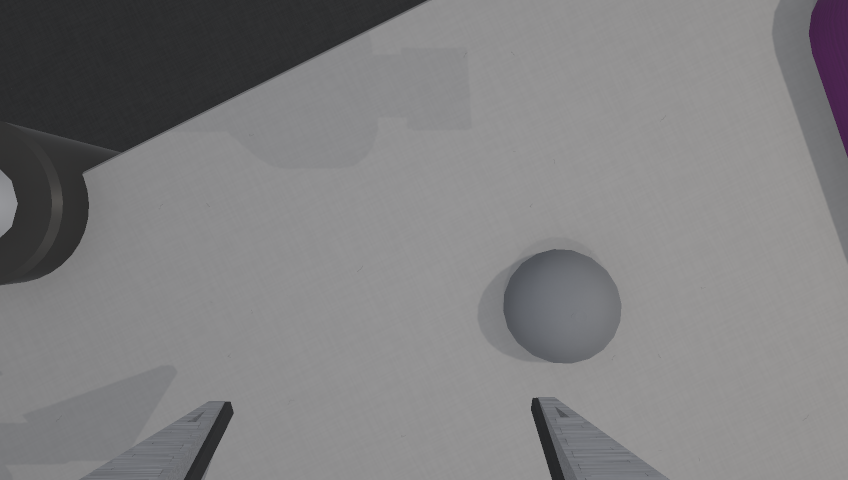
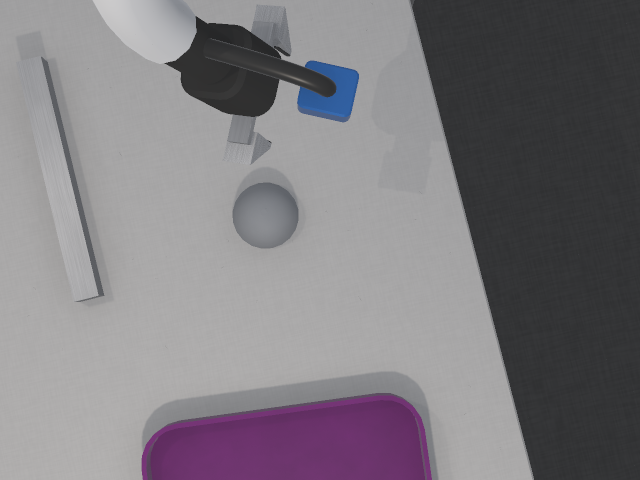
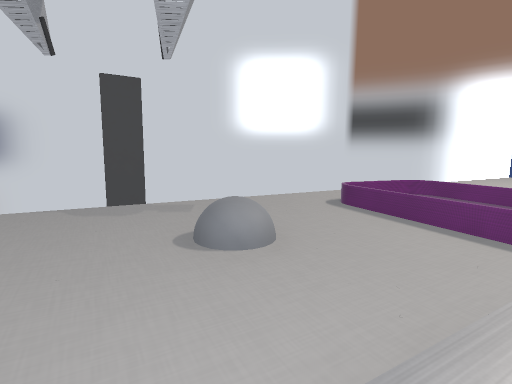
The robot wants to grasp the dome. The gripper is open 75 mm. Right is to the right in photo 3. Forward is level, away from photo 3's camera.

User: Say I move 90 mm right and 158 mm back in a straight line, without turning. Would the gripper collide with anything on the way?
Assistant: No.
